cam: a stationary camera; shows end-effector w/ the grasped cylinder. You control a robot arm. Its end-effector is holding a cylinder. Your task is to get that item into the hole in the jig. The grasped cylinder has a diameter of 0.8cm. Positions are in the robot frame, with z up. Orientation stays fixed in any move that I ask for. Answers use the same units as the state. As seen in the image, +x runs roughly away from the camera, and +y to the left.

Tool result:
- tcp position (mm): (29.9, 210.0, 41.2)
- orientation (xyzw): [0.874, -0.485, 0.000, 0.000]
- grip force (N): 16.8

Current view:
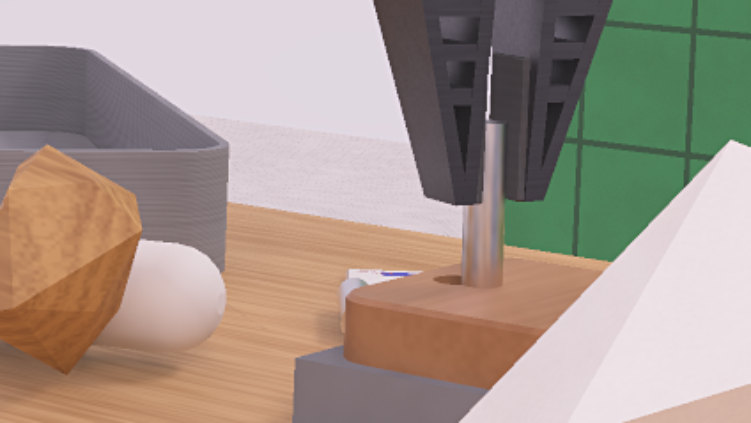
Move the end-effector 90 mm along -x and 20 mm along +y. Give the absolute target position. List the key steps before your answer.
Now at (29.9, 210.0, 41.2)
Move by (-90.0, 20.0, 0.0)
x: 29.9 - 90.0 = -60.1
y: 210.0 + 20.0 = 230.0
z: 41.2 + 0.0 = 41.2
Answer: (-60.1, 230.0, 41.2)
